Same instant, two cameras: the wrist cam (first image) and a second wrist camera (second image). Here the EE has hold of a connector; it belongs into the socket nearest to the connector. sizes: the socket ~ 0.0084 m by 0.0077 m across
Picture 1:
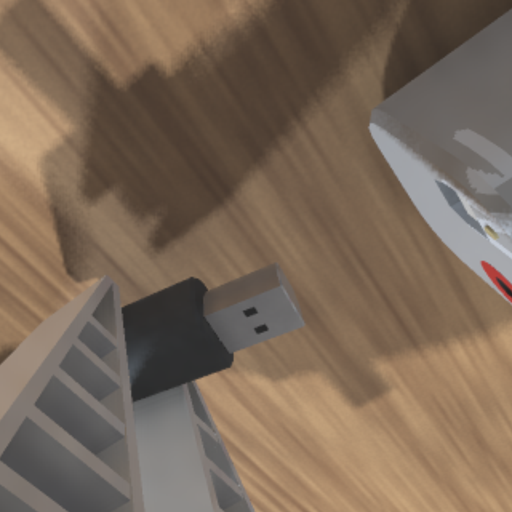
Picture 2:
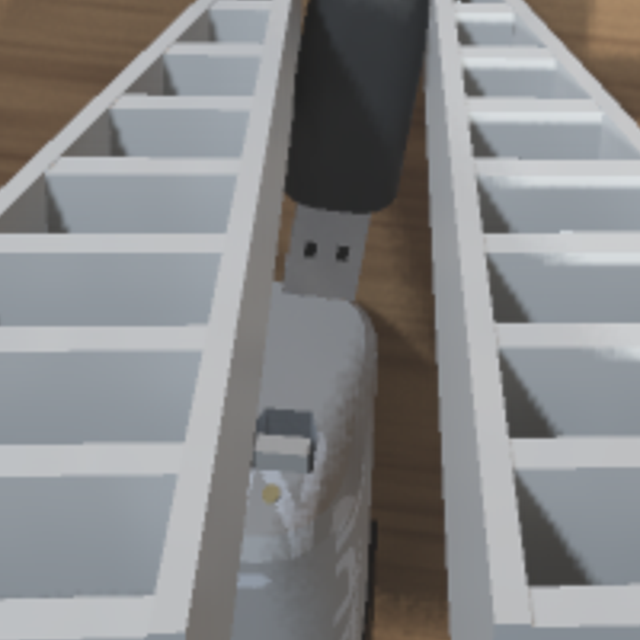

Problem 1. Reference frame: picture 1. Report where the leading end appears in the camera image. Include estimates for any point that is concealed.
[289, 289]
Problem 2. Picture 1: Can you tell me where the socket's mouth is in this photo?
[459, 206]
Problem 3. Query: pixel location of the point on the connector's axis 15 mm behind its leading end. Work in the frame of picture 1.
[196, 326]
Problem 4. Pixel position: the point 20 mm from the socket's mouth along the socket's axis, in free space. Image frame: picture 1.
[329, 288]
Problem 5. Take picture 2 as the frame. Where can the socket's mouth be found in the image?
[282, 439]
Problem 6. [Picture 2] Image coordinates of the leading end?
[319, 276]
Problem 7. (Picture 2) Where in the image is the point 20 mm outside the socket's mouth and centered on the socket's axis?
[284, 304]
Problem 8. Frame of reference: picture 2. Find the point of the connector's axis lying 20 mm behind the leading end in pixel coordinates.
[349, 112]
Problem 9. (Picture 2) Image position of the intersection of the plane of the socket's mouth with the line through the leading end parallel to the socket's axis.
[315, 442]
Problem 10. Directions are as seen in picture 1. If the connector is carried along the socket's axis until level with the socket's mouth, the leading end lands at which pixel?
[448, 187]
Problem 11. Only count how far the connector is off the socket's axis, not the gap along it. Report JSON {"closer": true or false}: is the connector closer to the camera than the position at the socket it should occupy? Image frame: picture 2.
{"closer": true}
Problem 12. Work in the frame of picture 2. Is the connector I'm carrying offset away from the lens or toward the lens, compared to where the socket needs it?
It's offset toward the lens.
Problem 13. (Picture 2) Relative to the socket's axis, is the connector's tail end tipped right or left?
right
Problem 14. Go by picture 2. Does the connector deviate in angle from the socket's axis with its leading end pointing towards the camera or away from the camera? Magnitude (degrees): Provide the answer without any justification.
7° towards
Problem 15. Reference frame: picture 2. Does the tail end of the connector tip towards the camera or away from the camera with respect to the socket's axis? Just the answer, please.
away
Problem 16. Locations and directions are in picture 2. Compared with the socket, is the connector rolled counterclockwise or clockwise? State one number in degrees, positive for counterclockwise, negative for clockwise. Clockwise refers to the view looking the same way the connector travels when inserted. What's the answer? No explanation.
6
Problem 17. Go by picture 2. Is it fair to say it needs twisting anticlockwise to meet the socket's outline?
No
